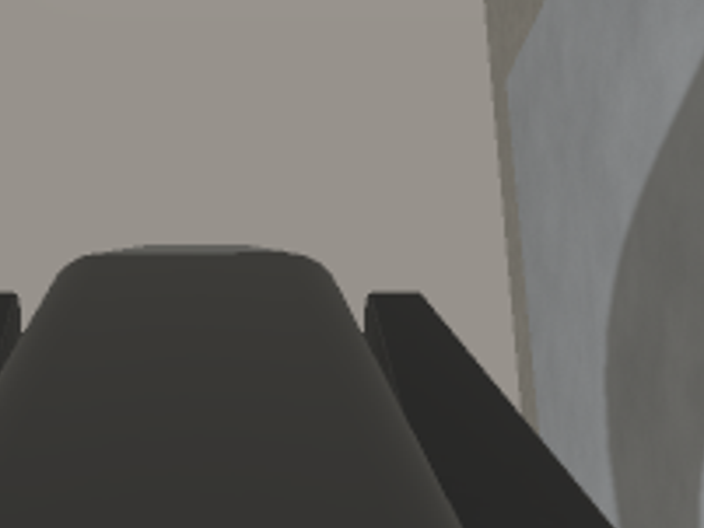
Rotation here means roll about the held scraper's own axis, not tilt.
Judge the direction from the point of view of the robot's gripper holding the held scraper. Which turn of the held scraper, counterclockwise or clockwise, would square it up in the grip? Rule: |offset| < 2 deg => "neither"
neither
